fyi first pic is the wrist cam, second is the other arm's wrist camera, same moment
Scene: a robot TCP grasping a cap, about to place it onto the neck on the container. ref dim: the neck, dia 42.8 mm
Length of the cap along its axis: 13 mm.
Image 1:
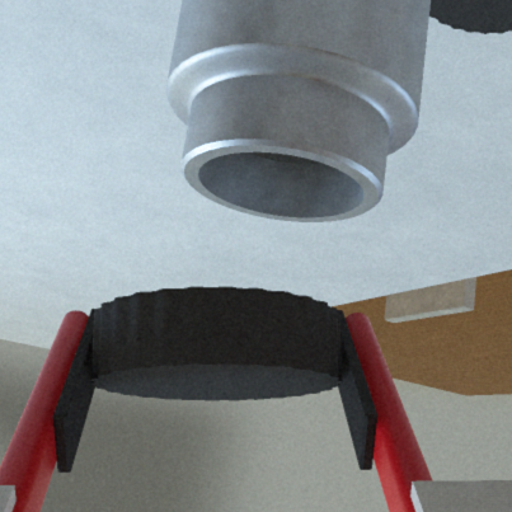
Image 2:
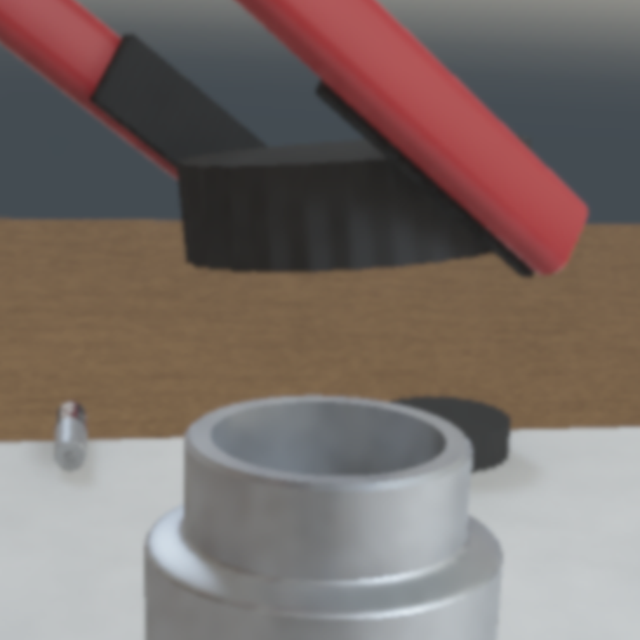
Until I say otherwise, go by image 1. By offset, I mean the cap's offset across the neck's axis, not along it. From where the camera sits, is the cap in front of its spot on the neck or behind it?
in front
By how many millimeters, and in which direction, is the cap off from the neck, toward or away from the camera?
3 mm toward the camera
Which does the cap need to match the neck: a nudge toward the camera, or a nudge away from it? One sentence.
It needs a nudge away from the camera.
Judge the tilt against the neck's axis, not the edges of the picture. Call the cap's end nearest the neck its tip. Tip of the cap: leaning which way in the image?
Left
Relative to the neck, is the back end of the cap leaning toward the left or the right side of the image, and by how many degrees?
Toward the right side, 8 degrees
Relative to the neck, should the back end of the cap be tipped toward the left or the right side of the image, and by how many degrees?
Toward the left side, 8 degrees
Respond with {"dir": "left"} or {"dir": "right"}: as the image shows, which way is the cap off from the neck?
{"dir": "left"}
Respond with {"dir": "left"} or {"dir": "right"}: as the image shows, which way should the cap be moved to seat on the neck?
{"dir": "right"}
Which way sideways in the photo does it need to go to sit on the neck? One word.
right
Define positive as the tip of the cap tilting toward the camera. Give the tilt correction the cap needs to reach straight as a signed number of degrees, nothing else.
2
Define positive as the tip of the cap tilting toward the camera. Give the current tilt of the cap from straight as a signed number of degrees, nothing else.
-2
